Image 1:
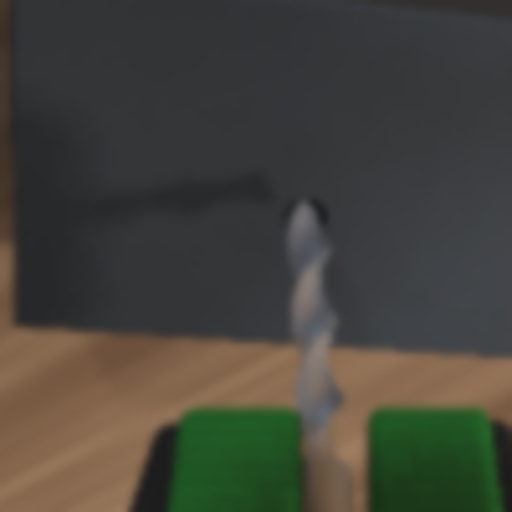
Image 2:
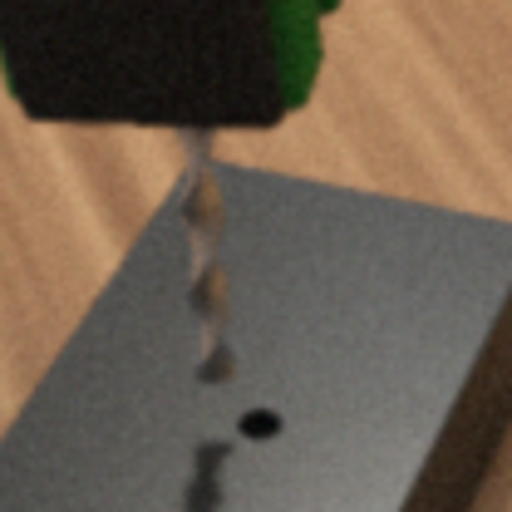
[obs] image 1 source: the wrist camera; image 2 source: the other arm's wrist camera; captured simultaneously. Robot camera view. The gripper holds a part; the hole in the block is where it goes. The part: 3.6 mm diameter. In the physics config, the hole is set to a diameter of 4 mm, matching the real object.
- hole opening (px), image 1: (305, 217)
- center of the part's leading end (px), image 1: (306, 218)
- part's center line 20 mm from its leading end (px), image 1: (319, 383)
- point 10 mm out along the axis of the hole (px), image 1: (312, 291)
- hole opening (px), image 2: (260, 424)
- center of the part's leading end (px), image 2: (215, 377)
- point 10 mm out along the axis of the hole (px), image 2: (254, 336)
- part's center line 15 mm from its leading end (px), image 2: (203, 239)
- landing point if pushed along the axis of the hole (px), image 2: (219, 420)
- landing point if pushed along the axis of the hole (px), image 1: (303, 183)

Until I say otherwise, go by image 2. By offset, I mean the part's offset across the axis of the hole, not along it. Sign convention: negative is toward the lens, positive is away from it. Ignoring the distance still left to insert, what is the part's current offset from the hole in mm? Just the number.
0.9

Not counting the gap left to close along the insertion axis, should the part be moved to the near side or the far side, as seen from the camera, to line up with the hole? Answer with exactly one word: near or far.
near

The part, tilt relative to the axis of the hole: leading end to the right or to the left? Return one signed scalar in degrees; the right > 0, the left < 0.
0

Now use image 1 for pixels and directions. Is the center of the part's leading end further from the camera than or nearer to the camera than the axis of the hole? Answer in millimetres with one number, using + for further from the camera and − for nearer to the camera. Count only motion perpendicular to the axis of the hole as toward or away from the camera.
-3.6

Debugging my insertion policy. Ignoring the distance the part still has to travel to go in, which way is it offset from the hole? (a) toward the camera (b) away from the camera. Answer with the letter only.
a

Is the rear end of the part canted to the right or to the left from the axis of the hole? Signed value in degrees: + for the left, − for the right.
1

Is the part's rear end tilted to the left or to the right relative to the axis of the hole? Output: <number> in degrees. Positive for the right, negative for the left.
-1
